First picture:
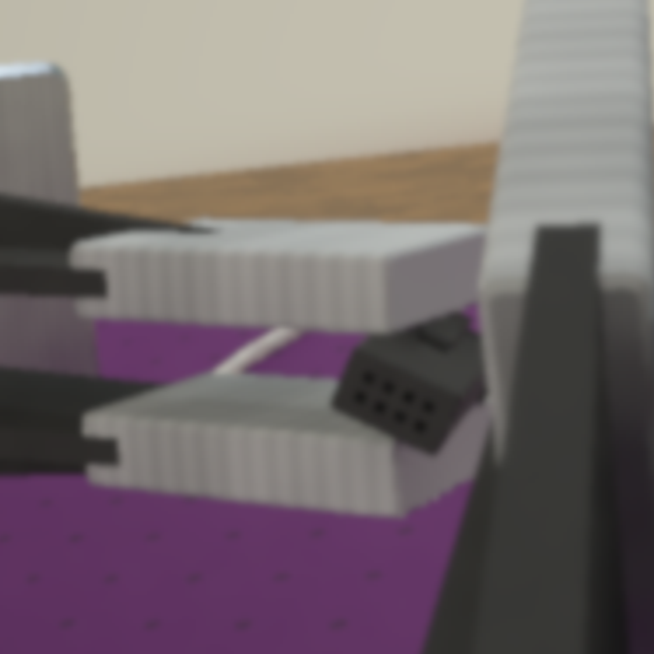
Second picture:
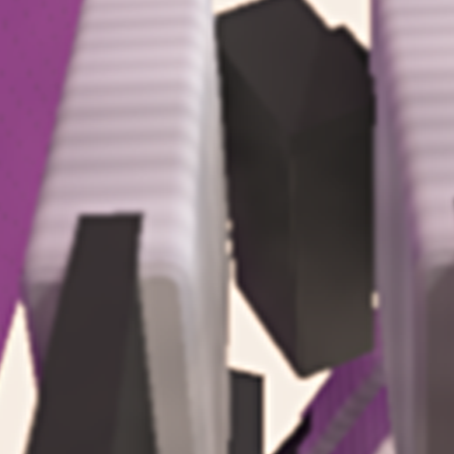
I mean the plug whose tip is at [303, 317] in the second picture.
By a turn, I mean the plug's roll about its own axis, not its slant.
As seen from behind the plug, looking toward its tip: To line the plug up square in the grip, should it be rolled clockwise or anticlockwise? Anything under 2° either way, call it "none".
clockwise
